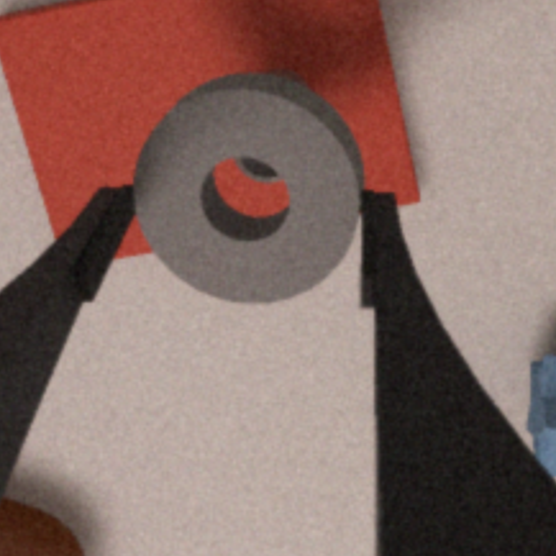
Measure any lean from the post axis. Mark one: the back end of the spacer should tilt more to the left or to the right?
right
